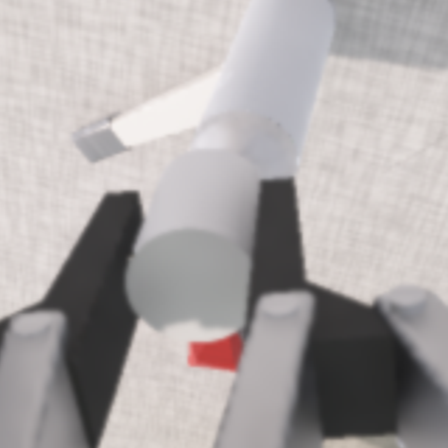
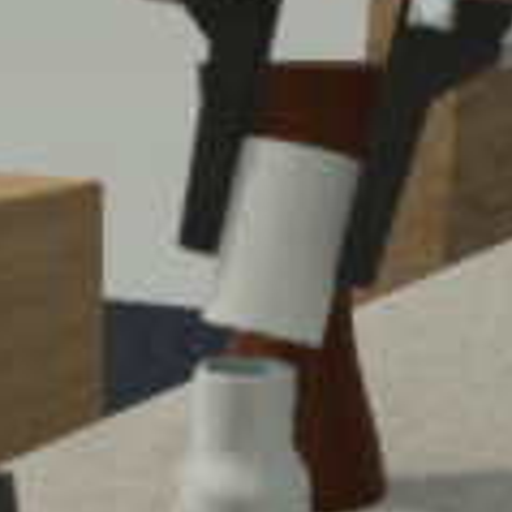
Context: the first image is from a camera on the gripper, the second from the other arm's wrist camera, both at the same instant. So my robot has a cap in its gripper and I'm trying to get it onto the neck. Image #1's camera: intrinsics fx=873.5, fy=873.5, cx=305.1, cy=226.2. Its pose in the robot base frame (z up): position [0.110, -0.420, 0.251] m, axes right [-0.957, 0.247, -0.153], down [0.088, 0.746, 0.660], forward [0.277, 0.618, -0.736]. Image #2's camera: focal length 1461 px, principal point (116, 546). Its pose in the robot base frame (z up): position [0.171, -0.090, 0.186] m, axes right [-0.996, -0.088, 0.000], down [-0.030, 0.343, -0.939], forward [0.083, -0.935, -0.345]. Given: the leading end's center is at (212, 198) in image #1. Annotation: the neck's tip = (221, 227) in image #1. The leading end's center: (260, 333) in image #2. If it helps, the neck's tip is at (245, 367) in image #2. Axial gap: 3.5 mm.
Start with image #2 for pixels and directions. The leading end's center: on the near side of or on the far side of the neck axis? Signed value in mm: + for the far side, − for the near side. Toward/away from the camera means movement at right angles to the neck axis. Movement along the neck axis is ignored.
9.8

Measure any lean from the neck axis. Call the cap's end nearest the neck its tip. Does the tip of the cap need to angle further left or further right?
Further right

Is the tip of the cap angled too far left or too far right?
Too far left

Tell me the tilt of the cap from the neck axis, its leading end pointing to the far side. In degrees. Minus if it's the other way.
-11
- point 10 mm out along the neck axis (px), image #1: (208, 263)
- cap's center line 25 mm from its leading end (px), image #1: (196, 270)
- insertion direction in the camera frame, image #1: [0.15, -0.66, 0.74]
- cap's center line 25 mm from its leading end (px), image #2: (296, 182)
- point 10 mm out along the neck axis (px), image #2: (247, 305)
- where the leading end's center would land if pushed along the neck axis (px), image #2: (260, 354)
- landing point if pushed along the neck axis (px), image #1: (216, 186)

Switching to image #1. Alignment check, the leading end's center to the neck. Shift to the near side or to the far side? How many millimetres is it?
far side, 9.5 mm
